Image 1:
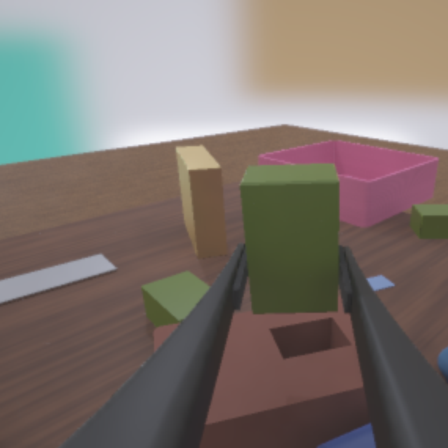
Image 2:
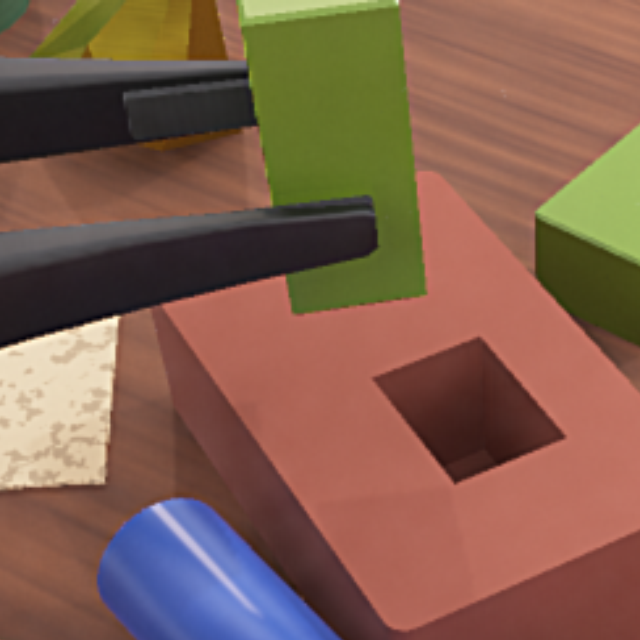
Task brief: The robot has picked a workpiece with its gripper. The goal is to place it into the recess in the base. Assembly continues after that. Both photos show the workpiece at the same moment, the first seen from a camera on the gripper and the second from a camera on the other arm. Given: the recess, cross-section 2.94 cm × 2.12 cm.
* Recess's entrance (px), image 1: (309, 336)
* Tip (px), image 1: (295, 298)
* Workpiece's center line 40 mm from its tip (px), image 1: (290, 188)
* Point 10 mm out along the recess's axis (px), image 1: (310, 316)
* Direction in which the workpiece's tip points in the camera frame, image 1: [0.03, 0.89, 0.46]
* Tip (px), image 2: (347, 252)
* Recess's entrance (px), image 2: (467, 407)
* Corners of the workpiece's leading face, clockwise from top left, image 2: (277, 211), (395, 194), (422, 296), (296, 315)
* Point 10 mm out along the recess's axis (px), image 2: (465, 360)
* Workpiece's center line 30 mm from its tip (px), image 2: (322, 66)
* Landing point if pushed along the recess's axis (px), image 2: (364, 397)
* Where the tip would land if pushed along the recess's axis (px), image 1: (294, 362)

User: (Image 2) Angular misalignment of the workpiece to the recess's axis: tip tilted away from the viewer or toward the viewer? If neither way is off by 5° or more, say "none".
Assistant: none

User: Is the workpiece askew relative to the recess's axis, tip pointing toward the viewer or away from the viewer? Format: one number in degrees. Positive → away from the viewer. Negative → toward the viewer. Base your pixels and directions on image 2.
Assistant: -2

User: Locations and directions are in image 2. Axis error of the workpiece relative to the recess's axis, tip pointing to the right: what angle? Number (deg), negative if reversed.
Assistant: +1

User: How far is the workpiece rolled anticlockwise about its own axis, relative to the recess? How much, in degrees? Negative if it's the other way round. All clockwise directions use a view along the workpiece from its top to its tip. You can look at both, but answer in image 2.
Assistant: -19

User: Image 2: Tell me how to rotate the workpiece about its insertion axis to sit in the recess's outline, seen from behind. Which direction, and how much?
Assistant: Counterclockwise, 19 degrees

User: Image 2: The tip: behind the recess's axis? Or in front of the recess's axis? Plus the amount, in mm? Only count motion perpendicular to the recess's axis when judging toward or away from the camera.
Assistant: Behind, 4 mm

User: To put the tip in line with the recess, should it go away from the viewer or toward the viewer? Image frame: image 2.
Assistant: Toward
